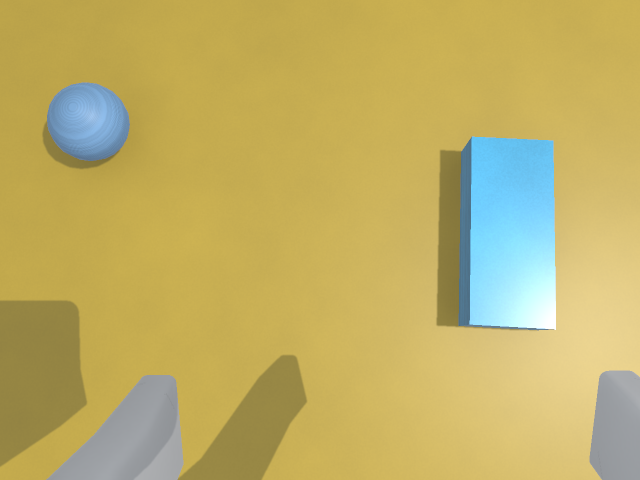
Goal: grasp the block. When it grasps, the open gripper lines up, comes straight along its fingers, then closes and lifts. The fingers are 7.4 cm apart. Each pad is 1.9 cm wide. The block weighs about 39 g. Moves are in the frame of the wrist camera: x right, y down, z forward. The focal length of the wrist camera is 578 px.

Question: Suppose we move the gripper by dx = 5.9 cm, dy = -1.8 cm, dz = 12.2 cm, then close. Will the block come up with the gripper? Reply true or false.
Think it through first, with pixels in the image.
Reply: Open fingertips: (405, 279) and (595, 276)
Their height above the table: 0.9 cm
Way in: clear.
The fingers overlap it by 1.5 cm from their tips.
Width at the pads: 3.2 cm
Once gripped, the pads press on it head-on.
Weight: about 39 g
Center of mass: (505, 234)
The pads can hold that.
Answer: true

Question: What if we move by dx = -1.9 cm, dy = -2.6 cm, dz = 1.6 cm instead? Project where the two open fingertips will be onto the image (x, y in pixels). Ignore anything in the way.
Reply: (105, 272) and (462, 267)
